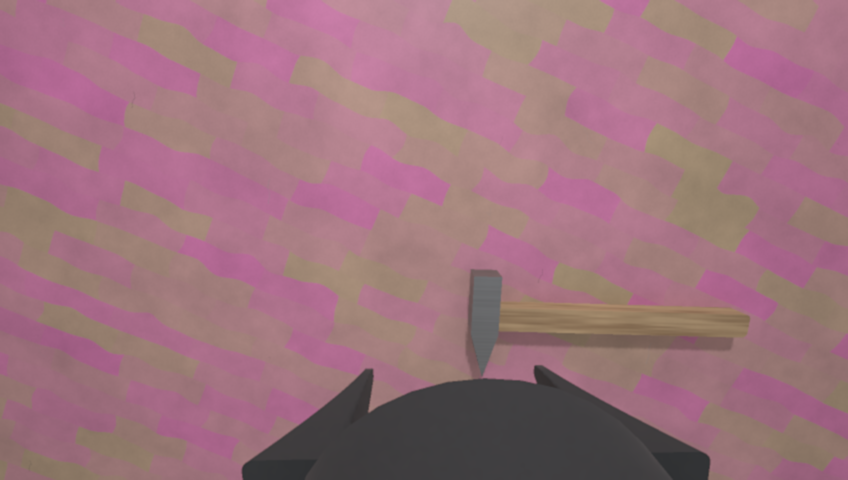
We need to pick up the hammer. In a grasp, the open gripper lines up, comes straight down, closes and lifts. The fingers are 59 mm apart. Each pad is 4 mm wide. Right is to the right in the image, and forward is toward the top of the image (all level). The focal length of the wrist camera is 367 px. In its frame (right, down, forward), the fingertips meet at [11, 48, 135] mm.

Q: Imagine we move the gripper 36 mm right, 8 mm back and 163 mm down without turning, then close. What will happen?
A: It's held firmly, and lifts cleanly.

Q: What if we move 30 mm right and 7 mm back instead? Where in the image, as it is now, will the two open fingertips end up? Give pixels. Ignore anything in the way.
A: [453, 389] and [611, 386]

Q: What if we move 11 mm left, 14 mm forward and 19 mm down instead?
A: [353, 316] and [496, 313]
